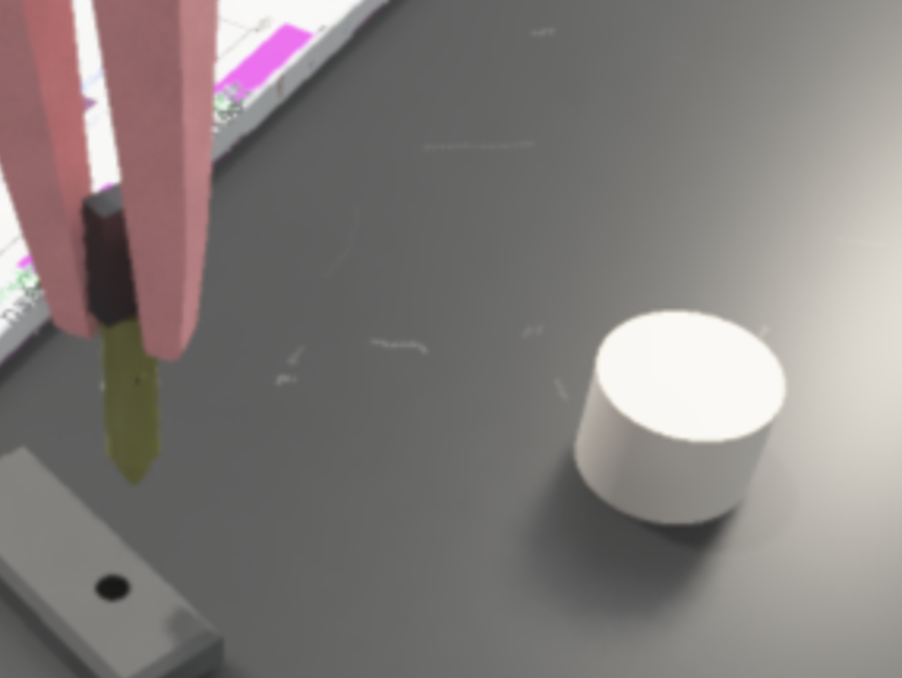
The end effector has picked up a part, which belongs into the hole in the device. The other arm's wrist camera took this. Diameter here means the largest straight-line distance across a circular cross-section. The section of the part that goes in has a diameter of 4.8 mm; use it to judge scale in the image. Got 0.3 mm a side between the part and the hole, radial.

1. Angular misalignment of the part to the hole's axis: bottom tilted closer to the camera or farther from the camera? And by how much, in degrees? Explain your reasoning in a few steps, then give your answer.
If it were straight, the part would be seen about 45° from end-on
It's seen about 45° from end-on
Its upper end leans 45 - 45 = 0°
So: 0°
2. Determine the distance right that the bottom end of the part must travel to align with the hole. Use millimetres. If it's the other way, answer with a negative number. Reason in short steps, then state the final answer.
Bottom at (134, 479), hole at (112, 587)
Gap along the axis ≈ 21.3 mm
Pushed straight in, it lands at (138, 580)
Its miss has a component of 26.2 px right
Scale that way ≈ 6.49 px/mm
Offset = 26.2 / 6.49 = 4.0 mm
So: -4.0
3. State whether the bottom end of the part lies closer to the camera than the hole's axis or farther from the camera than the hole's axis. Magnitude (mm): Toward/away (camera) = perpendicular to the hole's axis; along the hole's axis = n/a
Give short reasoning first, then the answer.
Bottom at (134, 479), hole at (112, 587)
Gap along the axis ≈ 21.3 mm
Pushed straight in, it lands at (138, 580)
Its miss has a component of 6.2 px farther from the camera
Scale that way ≈ 4.89 px/mm
Offset = 6.2 / 4.89 = 1.3 mm
So: farther, 1.3 mm
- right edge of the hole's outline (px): (130, 587)
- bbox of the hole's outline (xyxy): [95, 574, 130, 601]
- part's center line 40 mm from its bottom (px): (124, 242)
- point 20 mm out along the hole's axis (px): (106, 493)
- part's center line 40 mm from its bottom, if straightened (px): (124, 242)
